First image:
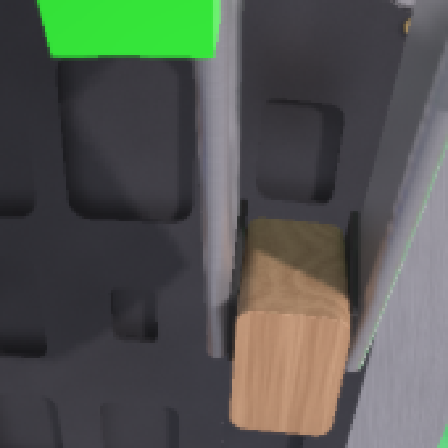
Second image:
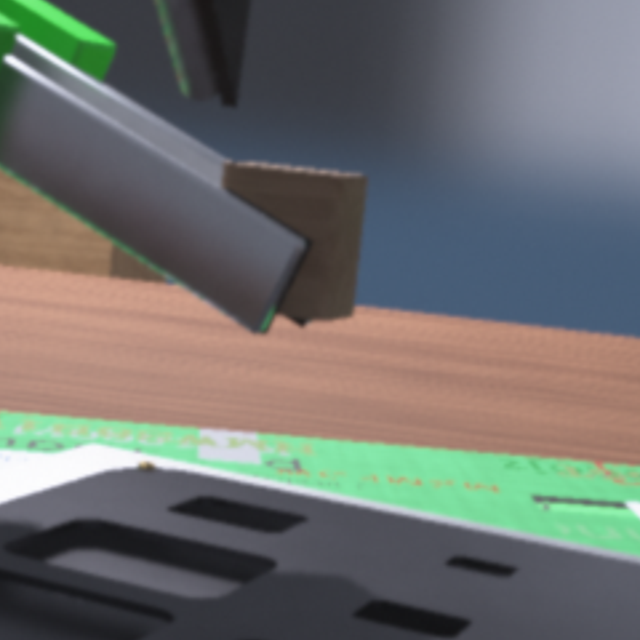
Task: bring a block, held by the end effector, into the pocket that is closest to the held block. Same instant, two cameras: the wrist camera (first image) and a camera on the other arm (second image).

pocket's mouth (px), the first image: (298, 153)
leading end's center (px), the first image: (290, 278)
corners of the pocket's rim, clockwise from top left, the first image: (262, 97), (346, 106), (331, 206), (254, 198)
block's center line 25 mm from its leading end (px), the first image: (287, 373)
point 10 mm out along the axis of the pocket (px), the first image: (298, 173)
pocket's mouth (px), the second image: (238, 513)
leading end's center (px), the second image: (282, 310)
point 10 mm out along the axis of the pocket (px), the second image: (242, 464)
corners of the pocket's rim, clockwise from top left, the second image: (160, 510), (202, 494), (313, 517), (276, 535)
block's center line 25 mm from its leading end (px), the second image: (295, 174)
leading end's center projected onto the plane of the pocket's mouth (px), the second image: (262, 520)
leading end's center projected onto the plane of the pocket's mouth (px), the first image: (292, 175)
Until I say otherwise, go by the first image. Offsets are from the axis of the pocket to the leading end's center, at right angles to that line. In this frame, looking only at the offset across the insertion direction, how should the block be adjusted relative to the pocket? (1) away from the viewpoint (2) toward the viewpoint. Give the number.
2
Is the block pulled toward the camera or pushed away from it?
pushed
